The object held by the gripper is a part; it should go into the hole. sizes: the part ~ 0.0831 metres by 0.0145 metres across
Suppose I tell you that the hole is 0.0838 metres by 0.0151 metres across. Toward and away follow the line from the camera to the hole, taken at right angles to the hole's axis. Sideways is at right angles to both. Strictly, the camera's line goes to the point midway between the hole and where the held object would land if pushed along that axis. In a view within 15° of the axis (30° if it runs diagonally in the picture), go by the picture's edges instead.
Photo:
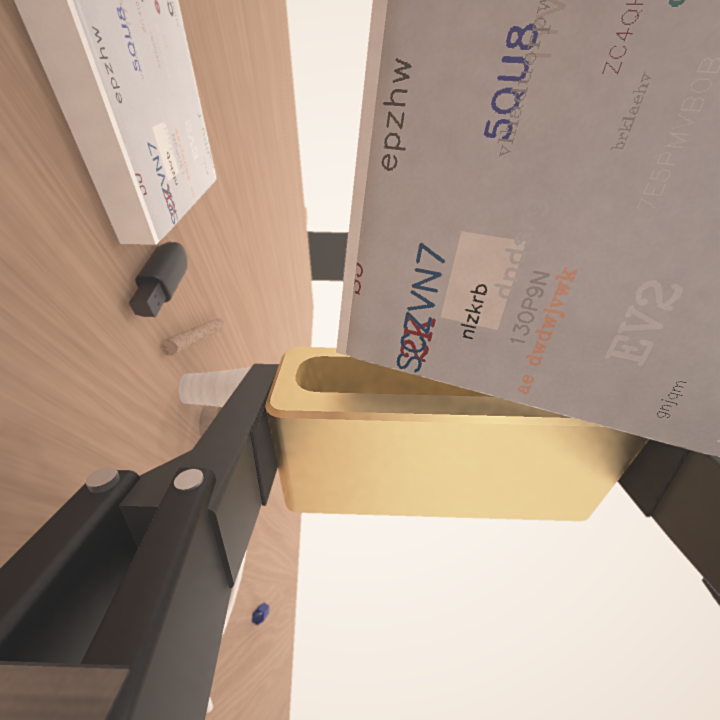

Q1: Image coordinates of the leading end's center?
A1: [509, 387]

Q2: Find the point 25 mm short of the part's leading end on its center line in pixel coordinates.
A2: [548, 281]

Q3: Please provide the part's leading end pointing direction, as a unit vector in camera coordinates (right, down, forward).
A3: [-0.12, 0.89, 0.44]

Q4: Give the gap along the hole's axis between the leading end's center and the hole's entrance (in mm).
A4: 5 mm

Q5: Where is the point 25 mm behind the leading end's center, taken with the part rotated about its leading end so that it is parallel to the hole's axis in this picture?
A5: [545, 288]

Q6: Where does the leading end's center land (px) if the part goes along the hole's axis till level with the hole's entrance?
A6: [504, 401]

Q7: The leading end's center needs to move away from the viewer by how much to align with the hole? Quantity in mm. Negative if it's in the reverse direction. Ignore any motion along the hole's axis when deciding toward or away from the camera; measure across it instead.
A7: +4

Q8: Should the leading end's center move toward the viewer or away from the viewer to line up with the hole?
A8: away

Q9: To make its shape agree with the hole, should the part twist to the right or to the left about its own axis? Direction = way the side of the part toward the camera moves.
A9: right

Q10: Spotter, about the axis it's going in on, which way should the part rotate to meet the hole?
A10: Counterclockwise

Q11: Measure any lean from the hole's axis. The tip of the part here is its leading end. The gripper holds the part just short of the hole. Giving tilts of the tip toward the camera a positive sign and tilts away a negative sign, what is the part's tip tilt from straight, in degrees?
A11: +12°

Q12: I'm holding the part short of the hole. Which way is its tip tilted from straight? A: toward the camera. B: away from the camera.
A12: A
